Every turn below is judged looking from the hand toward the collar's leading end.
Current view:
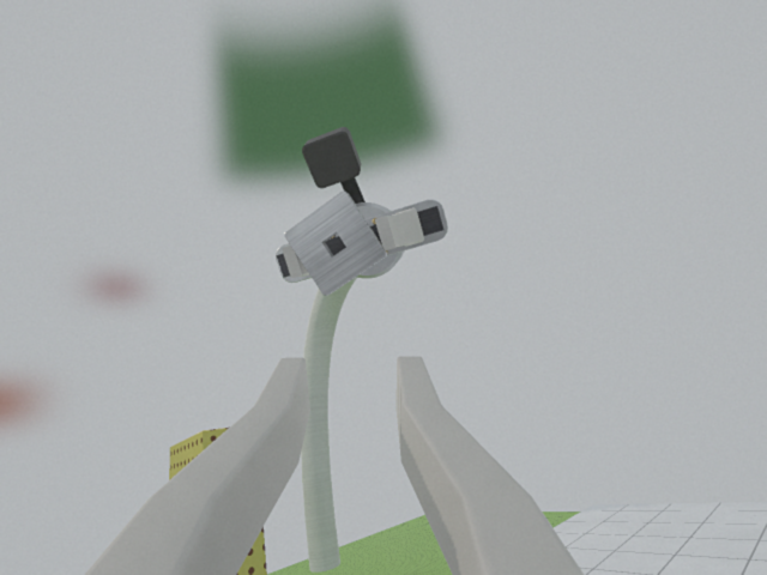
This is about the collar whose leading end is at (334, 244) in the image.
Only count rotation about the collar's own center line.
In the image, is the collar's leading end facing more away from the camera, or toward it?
Toward

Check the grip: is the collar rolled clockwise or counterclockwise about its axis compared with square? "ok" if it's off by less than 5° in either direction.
Clockwise
